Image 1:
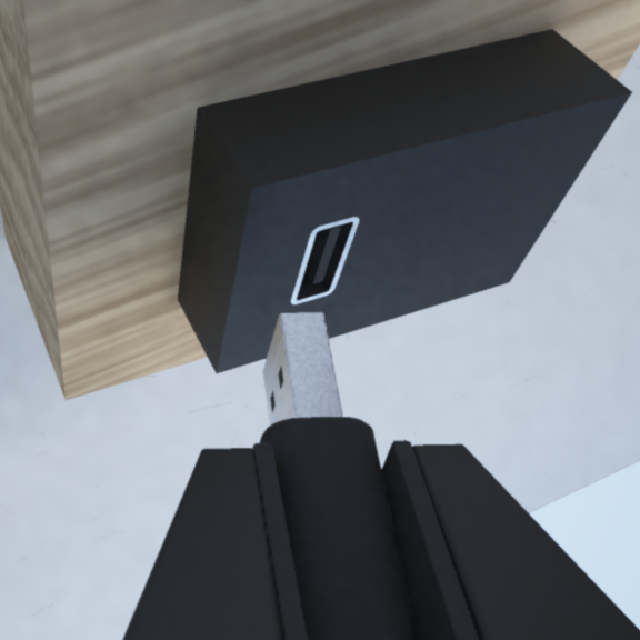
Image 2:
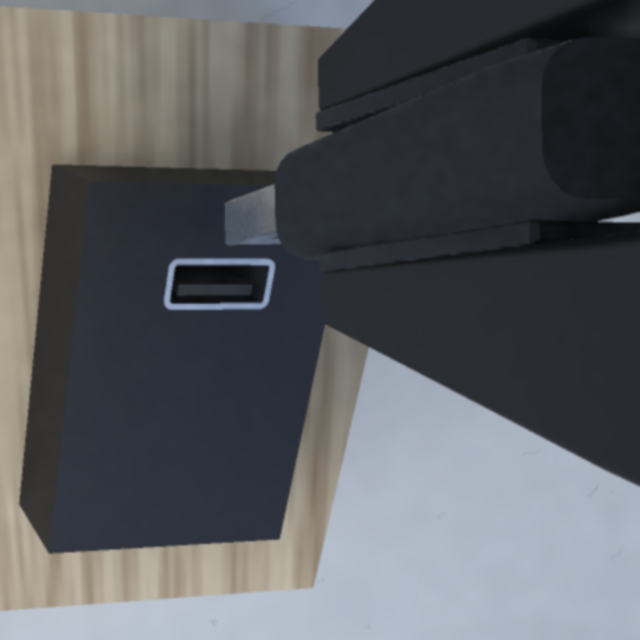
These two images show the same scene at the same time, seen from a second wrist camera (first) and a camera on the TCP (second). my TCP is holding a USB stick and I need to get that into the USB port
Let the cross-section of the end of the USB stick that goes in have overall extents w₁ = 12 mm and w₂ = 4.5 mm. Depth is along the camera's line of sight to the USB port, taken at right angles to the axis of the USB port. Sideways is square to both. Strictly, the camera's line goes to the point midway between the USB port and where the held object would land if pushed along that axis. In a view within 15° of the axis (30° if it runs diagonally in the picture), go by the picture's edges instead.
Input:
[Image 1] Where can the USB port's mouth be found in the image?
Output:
[323, 262]
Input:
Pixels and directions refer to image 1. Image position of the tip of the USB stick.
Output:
[291, 342]
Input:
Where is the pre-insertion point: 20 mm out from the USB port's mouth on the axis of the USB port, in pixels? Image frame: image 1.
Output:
[420, 401]
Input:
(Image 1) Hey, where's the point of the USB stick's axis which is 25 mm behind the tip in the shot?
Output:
[329, 582]
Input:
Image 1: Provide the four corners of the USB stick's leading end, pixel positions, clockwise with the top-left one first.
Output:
[279, 311], [324, 310], [301, 369], [262, 370]
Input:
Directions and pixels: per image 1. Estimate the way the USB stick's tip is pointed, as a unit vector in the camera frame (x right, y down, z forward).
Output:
[-0.02, -0.83, 0.55]
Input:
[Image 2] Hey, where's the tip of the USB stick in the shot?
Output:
[277, 222]
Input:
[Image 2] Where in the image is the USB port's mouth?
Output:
[219, 284]
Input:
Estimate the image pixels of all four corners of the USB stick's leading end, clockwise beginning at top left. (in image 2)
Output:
[223, 202], [329, 200], [330, 243], [224, 245]
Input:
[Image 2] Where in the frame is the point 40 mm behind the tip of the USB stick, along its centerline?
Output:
[597, 130]
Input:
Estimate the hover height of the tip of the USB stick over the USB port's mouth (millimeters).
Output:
9.1 mm
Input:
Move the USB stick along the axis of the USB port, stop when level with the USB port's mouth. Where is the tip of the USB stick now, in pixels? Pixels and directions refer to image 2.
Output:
[234, 207]
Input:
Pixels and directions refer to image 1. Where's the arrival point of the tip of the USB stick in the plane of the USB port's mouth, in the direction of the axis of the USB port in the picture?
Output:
[253, 281]
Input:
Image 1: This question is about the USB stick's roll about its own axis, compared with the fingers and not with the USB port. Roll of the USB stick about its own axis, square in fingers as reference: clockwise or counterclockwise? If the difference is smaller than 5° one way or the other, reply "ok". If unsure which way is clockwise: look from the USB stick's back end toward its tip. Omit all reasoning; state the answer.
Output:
ok
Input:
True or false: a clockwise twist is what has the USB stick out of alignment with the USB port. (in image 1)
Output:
False
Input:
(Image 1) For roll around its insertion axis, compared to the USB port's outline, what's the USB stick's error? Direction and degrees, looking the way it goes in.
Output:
Counterclockwise 2°
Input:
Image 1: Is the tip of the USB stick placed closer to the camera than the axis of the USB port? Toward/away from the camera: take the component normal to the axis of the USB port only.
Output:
Yes
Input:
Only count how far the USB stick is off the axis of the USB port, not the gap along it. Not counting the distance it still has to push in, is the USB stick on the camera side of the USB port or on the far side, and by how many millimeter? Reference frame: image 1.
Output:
On the camera side, 4.8 mm.
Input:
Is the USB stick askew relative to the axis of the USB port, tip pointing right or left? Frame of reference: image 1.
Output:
Right
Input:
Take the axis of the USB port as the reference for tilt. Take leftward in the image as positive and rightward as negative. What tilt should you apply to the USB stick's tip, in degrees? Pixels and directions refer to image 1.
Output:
19°
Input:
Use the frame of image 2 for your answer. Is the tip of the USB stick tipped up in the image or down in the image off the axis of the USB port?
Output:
Down
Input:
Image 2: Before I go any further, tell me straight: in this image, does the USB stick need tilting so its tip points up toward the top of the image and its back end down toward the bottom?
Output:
Yes
